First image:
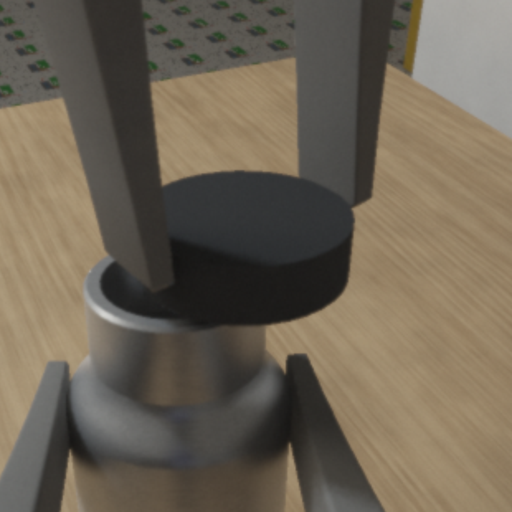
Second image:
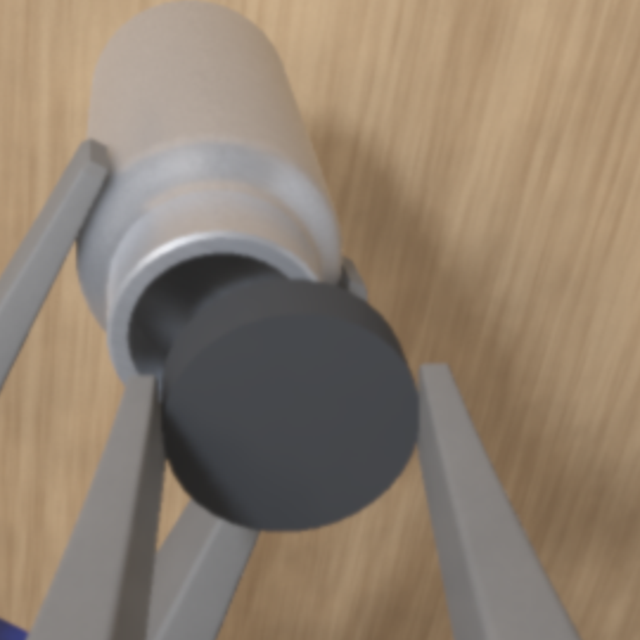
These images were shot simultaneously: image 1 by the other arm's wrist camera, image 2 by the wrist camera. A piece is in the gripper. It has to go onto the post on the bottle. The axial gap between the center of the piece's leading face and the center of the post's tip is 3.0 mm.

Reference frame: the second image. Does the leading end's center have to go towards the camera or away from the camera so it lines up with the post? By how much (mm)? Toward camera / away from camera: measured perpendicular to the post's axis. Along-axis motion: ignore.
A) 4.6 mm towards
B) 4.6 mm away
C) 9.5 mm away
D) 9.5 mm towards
D
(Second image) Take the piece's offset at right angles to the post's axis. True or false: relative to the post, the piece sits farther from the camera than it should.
True
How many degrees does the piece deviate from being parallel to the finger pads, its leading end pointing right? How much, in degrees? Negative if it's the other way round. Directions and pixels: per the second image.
-5
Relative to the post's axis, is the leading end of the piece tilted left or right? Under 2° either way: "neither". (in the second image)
neither
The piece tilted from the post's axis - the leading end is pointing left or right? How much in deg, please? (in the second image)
0°
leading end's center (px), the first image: (243,270)
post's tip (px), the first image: (175,279)
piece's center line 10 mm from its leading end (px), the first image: (244,220)
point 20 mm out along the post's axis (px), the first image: (172,179)
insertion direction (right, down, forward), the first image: [0.01, 0.83, 0.56]
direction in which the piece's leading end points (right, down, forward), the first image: [0.01, 0.83, 0.56]
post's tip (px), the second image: (220,336)
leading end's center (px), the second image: (285,388)
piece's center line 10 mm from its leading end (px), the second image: (292,423)
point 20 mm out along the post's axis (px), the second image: (229,405)
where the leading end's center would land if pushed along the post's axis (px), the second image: (283,378)
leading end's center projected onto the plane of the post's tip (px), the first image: (242,284)
